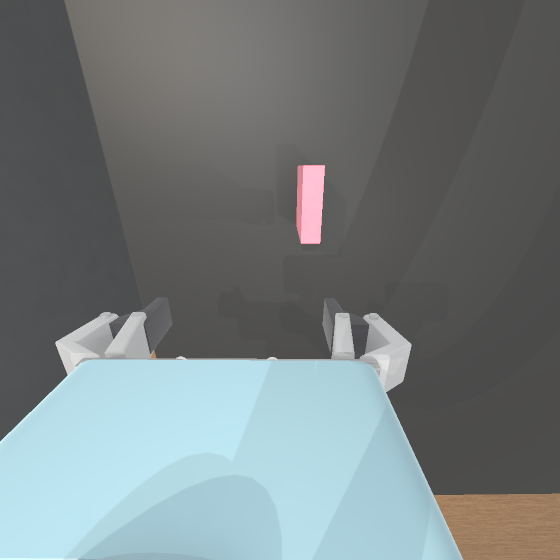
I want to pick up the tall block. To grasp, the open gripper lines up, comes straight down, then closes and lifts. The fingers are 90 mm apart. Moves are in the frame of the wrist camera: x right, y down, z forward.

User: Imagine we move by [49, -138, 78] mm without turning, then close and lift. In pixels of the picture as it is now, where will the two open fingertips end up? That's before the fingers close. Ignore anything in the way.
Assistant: [261, 143] and [364, 143]

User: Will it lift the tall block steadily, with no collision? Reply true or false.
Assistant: false
